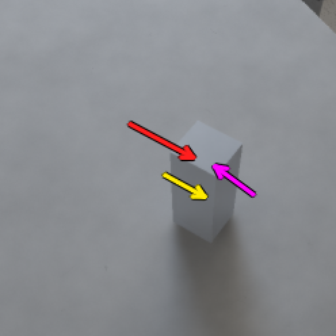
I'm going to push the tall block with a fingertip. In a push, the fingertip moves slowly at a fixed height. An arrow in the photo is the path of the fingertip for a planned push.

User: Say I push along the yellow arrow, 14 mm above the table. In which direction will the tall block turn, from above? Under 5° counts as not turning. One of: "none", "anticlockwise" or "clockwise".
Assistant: clockwise
